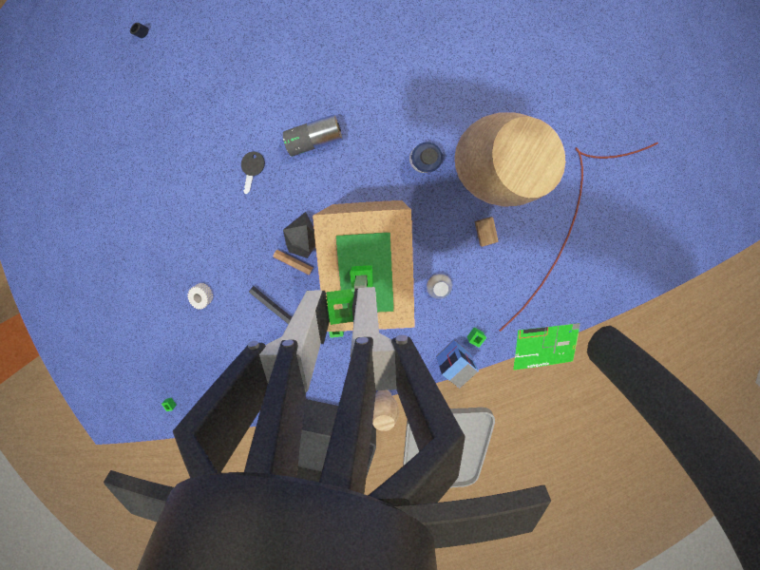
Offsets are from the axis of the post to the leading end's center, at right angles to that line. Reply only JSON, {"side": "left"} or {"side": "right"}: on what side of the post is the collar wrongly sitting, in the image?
{"side": "left"}
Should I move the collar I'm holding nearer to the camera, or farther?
I should move it nearer.
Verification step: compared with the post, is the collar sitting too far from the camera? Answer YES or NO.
YES
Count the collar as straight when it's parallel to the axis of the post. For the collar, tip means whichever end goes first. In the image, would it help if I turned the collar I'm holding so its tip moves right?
Yes
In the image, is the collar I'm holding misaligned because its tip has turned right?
No
